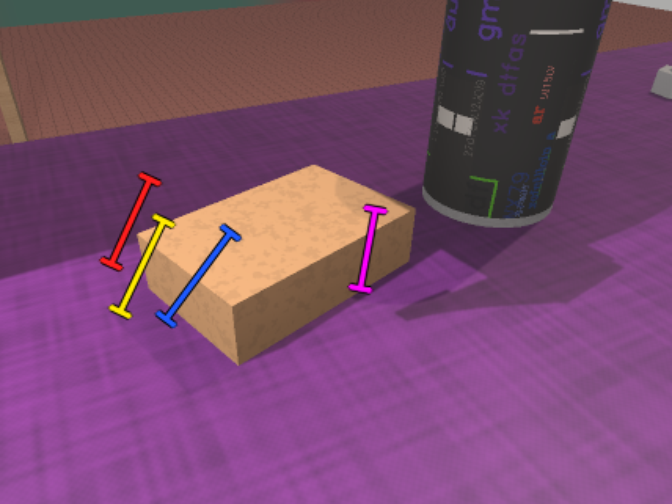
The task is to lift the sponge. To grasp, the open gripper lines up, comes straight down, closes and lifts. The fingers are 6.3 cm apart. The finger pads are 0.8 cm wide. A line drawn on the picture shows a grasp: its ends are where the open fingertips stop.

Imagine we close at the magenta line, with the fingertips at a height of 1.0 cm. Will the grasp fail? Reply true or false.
true
